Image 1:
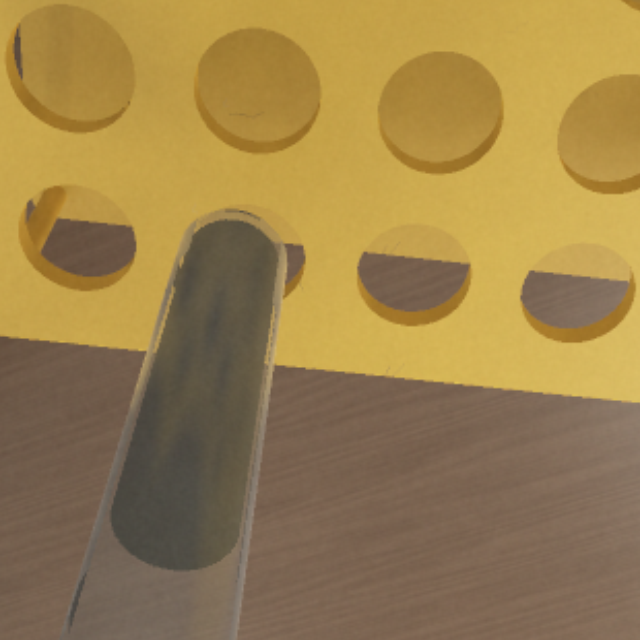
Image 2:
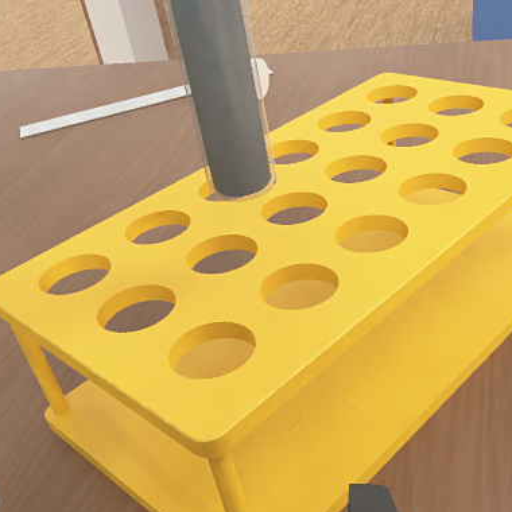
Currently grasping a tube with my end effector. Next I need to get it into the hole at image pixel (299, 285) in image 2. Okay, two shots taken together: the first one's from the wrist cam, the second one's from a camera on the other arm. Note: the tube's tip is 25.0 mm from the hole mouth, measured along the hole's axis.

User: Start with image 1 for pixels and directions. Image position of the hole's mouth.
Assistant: (247, 258)
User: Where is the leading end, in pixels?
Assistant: (233, 256)
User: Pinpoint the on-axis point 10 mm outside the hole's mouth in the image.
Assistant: (241, 285)
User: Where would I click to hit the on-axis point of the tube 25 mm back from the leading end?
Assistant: (214, 343)
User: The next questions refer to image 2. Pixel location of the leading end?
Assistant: (243, 187)
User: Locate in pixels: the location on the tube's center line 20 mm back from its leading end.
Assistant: (227, 107)
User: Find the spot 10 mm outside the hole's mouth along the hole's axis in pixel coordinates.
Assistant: (293, 252)
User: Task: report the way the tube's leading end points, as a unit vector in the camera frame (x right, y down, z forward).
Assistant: [0.13, 0.78, 0.61]
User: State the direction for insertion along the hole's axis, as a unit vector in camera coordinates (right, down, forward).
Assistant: [0.13, 0.78, 0.61]
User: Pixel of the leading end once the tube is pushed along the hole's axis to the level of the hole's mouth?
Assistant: (261, 271)
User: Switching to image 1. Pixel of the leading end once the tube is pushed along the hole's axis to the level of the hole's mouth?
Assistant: (248, 187)
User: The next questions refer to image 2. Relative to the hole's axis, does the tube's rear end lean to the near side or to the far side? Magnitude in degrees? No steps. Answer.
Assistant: 0°
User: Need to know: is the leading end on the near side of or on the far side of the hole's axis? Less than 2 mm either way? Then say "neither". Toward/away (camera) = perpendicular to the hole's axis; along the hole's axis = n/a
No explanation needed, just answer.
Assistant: far side
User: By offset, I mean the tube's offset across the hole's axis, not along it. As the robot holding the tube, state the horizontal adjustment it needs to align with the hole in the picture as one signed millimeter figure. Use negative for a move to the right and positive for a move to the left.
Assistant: -9.1 mm
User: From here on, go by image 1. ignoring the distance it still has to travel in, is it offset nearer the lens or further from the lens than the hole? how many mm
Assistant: nearer the lens, 13.3 mm
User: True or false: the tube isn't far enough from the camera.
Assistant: True
